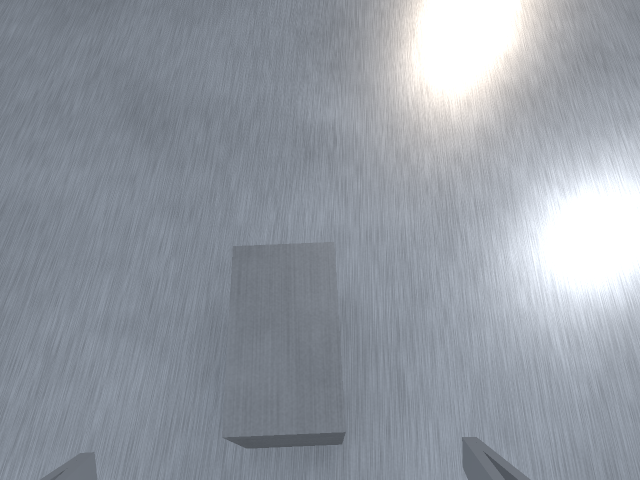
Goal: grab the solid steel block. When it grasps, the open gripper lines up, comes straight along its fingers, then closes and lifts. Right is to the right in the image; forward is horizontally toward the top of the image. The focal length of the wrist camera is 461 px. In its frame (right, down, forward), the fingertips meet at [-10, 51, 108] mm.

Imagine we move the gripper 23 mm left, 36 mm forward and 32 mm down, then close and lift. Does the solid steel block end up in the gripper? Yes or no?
Yes
